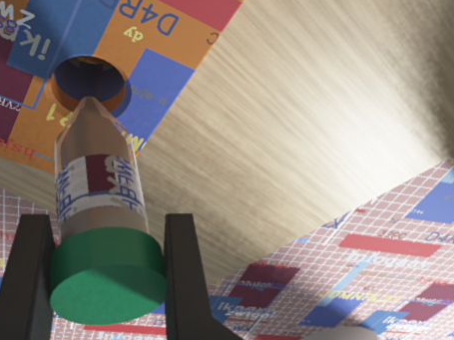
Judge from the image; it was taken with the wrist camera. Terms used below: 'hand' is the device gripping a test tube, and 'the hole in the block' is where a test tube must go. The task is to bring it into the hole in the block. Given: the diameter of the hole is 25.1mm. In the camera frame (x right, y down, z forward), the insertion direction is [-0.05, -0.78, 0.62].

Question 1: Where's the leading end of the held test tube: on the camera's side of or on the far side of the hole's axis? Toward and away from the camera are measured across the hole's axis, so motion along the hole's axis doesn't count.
far side
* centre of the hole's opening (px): (88, 91)
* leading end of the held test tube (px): (89, 103)
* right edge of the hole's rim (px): (125, 96)
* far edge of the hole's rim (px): (85, 119)
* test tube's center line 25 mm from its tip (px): (94, 154)
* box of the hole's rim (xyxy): [50, 59, 125, 120]
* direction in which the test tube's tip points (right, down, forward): [-0.18, -0.78, 0.61]
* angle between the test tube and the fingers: 8°
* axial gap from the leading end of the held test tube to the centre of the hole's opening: 1.5 mm
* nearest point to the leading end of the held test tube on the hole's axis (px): (88, 94)
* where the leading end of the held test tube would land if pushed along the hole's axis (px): (89, 100)
